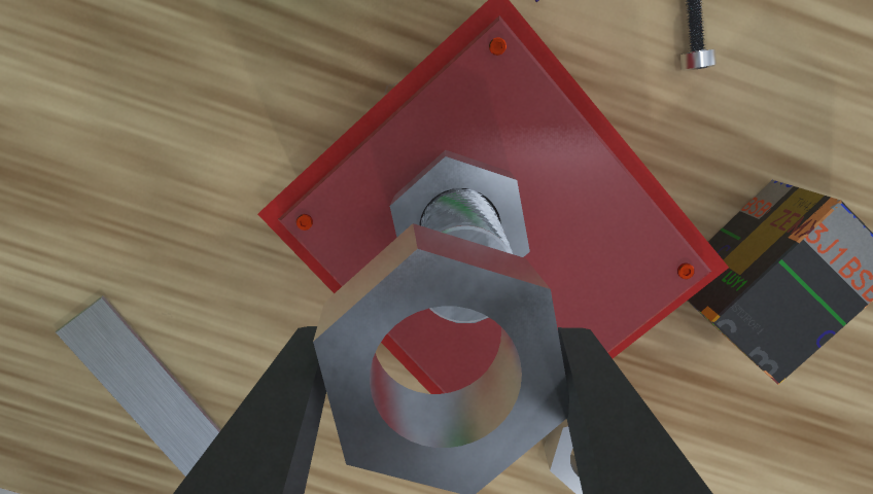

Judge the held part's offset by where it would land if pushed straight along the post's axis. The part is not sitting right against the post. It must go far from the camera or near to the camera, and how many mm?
Near to the camera, by 3 mm.
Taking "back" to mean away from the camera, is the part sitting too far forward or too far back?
too far back
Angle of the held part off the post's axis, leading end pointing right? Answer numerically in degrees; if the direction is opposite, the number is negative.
-5
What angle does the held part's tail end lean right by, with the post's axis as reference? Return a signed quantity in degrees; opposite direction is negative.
5
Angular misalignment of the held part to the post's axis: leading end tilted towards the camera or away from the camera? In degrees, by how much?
0°
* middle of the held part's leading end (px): [437, 334]
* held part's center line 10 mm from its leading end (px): [442, 358]
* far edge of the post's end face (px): [466, 321]
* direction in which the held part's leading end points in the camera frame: [-0.07, -0.23, 0.97]
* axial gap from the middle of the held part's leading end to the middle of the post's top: 22 mm
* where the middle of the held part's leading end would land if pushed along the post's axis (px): [438, 292]
